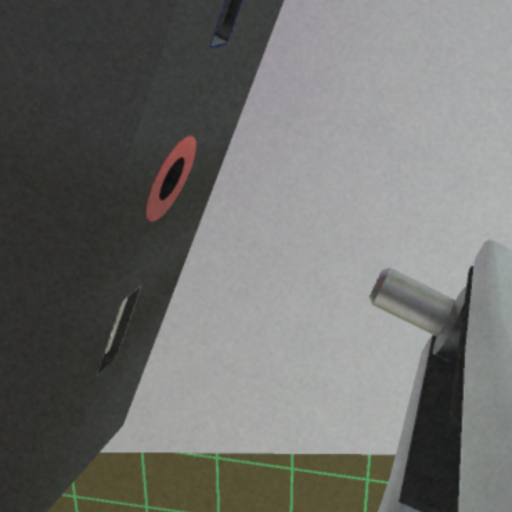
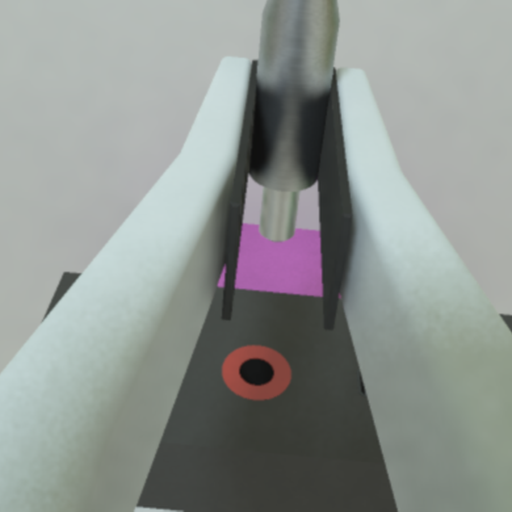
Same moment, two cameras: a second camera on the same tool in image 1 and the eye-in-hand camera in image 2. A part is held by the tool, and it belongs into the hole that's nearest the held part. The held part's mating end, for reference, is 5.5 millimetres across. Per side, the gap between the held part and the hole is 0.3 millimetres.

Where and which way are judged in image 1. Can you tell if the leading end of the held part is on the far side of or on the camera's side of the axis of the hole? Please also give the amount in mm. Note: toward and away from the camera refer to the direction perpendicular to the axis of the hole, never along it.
1.6 mm to the far side

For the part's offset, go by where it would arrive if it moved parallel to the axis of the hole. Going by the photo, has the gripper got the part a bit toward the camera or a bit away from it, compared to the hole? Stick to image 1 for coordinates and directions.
A bit away from the camera, 1.6 mm.
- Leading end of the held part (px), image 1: x=375, y=283
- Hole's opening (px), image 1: x=171, y=178
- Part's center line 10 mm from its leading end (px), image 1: x=443, y=316
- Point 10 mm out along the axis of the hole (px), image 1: x=247, y=217
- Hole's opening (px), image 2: x=256, y=371
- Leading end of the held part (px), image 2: x=276, y=234
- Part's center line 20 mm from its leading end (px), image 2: x=289, y=117
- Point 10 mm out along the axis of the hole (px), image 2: x=261, y=327
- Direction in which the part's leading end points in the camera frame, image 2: [-0.08, 0.89, 0.45]
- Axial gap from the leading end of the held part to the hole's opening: 27.9 mm
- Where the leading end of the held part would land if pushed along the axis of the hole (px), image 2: x=261, y=365
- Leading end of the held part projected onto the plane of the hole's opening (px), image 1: x=174, y=181
